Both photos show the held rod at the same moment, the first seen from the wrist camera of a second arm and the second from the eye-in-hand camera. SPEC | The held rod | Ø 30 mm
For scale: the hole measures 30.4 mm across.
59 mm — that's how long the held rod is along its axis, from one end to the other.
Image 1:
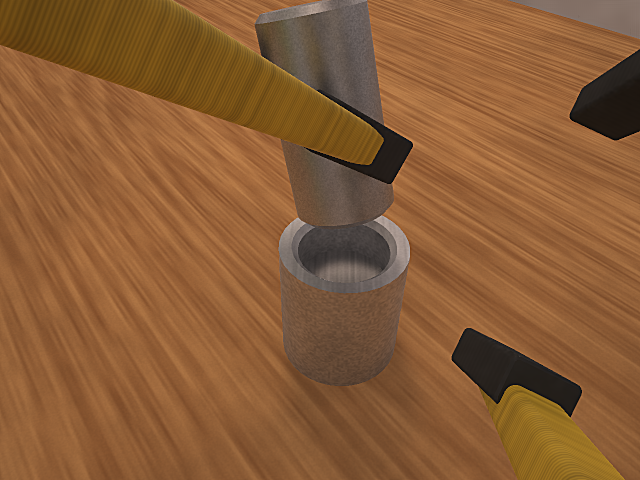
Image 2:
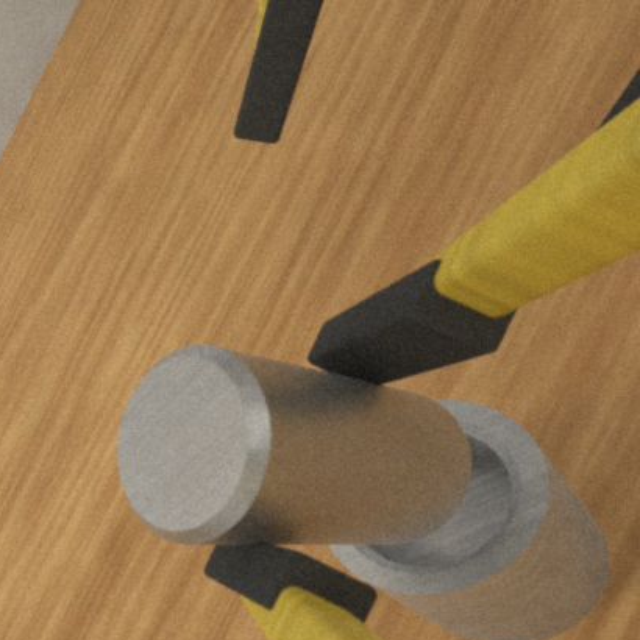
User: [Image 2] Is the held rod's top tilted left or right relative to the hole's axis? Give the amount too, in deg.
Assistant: 12.4° left
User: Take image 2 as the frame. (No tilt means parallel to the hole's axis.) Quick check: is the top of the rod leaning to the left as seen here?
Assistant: Yes.
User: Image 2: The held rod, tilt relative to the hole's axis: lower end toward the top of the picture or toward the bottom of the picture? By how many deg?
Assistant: 13.8° up
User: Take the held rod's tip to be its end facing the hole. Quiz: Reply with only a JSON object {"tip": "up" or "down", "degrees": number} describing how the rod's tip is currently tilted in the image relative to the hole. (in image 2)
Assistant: {"tip": "up", "degrees": 13.8}
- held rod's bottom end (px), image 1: [346, 210]
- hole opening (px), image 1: [344, 245]
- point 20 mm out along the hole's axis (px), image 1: [347, 195]
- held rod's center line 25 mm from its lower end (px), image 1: [332, 131]
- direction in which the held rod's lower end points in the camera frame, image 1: [0.19, 0.89, 0.43]
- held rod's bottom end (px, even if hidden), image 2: [391, 467]
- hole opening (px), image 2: [420, 493]
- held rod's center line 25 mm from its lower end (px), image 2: [313, 459]
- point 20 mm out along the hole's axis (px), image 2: [378, 457]
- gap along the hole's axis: 14 mm
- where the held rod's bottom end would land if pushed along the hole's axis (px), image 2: [420, 493]
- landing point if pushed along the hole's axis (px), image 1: [344, 245]
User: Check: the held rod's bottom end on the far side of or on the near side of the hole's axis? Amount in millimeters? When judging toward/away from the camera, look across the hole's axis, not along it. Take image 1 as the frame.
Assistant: 0 mm
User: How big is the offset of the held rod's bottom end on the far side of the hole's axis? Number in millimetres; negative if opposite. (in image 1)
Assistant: 0
